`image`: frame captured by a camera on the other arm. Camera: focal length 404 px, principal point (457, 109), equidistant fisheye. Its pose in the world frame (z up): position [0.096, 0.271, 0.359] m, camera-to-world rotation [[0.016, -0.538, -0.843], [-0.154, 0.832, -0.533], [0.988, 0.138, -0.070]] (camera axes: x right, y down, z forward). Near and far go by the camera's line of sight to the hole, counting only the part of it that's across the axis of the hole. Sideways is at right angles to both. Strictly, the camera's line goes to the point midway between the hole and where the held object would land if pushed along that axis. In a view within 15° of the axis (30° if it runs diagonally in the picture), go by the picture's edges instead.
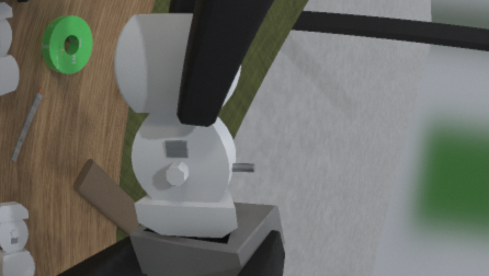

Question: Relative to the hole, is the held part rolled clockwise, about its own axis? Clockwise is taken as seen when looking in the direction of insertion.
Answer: no
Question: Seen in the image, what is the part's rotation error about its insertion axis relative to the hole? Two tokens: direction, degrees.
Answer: anticlockwise 19
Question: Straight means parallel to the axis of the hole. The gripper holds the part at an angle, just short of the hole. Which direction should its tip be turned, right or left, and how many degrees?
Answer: Right, 5 degrees
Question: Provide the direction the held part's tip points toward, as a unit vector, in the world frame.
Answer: [-0.70, 0.71, 0.02]
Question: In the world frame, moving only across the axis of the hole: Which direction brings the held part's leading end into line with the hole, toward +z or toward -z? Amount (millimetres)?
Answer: -z, 3.8 mm
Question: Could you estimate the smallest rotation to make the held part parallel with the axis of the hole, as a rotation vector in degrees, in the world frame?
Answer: [4, 4, 1]
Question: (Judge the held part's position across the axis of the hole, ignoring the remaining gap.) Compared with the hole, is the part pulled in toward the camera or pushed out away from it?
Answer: Pulled in
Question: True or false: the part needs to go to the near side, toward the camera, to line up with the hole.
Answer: False
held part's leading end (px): (194, 229)
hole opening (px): (193, 226)
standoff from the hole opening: 1.3 mm
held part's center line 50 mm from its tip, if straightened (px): (165, 74)
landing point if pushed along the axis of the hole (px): (195, 233)
